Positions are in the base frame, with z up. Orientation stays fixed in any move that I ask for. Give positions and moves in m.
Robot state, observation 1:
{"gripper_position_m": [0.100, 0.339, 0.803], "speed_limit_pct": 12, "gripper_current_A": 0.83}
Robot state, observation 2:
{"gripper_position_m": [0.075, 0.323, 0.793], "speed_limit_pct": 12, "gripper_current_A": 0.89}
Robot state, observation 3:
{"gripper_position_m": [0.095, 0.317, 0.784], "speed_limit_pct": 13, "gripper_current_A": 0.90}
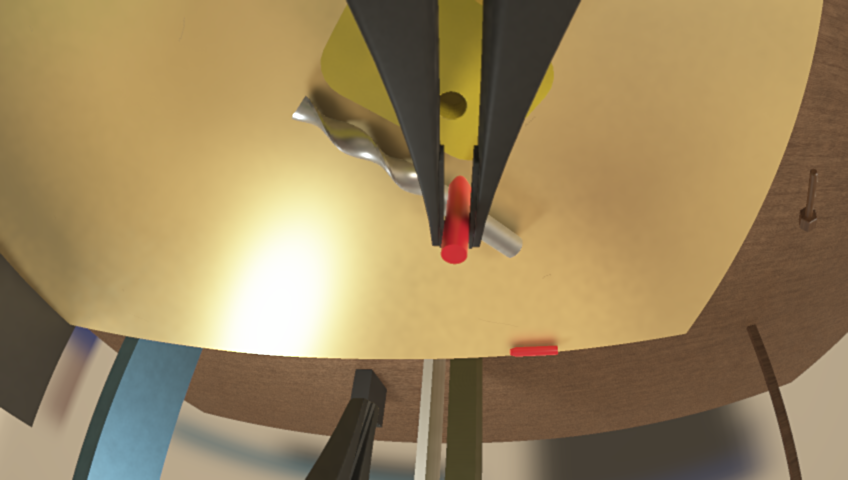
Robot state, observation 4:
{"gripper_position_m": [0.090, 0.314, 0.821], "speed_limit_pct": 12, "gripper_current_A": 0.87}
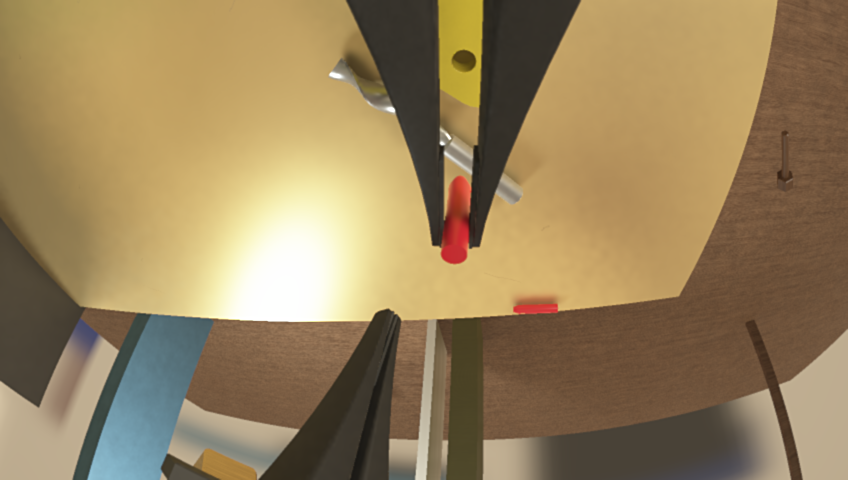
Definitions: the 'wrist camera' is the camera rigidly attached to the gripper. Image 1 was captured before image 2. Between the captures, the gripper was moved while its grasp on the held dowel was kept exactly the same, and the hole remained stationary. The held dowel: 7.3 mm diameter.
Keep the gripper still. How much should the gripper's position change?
[0.000, 0.000, 0.000]
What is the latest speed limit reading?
12%
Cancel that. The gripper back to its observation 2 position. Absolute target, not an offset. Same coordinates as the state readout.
[0.075, 0.323, 0.793]
